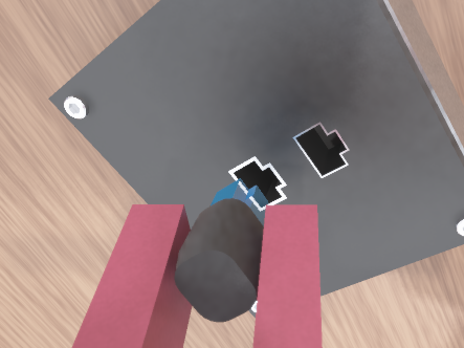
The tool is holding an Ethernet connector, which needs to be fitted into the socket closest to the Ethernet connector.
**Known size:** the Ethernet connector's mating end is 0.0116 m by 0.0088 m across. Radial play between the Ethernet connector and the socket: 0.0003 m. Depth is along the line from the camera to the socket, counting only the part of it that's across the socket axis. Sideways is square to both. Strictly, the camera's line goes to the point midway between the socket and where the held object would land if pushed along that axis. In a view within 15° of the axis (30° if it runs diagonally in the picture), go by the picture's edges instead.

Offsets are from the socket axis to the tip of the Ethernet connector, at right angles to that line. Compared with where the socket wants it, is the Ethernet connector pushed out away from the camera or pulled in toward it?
Pulled in
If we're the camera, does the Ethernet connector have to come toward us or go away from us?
away from us
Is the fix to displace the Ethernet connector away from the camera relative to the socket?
Yes
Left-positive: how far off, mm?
1.1 mm
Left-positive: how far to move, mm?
-1.1 mm
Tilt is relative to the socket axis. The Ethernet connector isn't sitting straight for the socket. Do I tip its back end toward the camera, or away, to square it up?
Away
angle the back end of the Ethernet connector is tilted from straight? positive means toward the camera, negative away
+14°
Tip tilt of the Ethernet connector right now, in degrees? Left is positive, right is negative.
+3°
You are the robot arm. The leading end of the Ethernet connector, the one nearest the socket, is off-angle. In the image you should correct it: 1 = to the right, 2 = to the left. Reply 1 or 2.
1
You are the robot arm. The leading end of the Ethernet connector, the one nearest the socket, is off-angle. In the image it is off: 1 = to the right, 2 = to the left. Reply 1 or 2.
2
